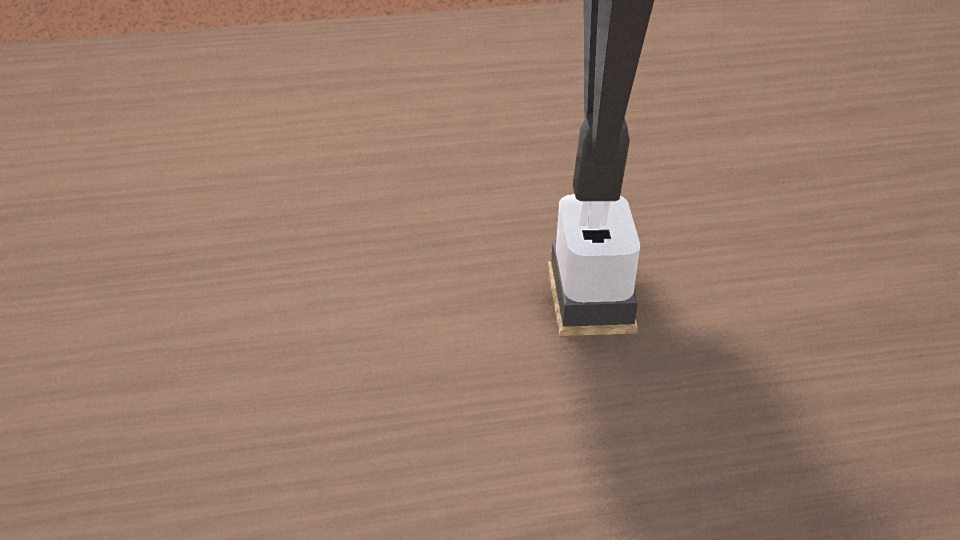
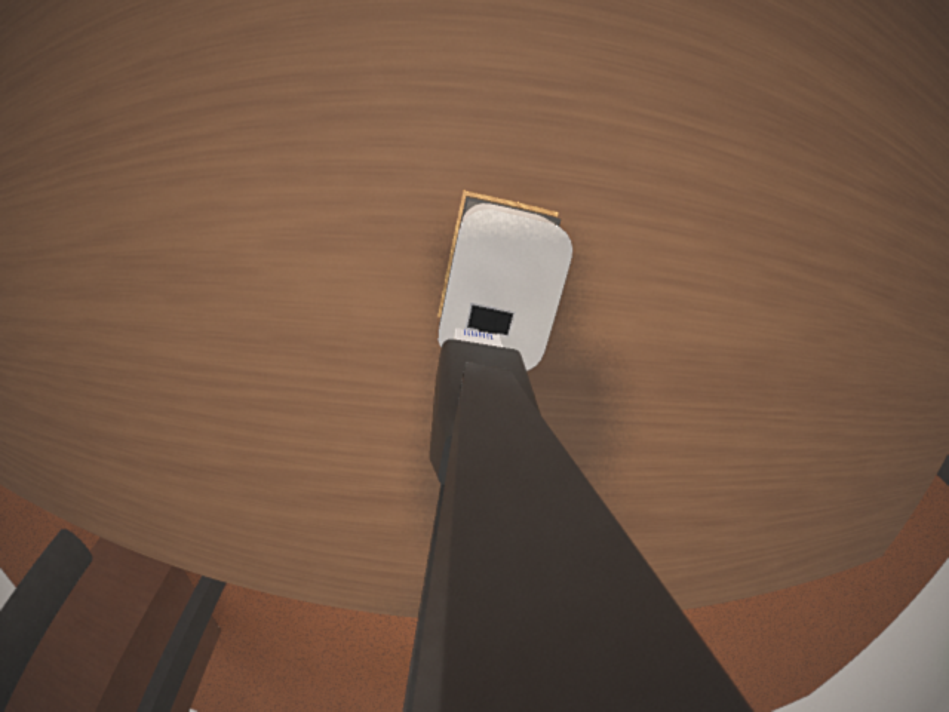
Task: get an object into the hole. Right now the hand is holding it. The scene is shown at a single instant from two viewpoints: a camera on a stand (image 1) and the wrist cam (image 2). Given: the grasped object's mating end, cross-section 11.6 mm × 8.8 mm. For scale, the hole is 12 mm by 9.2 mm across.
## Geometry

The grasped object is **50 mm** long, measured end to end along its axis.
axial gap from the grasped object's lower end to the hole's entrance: 10 mm
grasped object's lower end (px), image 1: (591, 221)
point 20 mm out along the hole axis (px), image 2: (493, 348)
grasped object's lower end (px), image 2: (475, 342)
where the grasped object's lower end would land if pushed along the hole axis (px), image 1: (589, 240)
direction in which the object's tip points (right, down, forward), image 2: [-0.04, -0.43, 0.90]
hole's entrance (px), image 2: (490, 320)
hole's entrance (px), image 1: (596, 234)
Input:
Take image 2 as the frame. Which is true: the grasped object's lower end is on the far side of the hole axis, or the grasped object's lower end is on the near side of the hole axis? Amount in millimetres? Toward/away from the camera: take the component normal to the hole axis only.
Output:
far side, 2 mm
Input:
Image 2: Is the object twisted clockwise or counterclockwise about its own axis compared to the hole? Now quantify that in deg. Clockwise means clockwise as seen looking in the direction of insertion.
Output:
counterclockwise, 1°
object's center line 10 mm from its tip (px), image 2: (477, 359)
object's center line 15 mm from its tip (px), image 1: (595, 192)
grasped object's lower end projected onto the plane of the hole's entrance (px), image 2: (475, 329)
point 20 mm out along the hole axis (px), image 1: (600, 197)
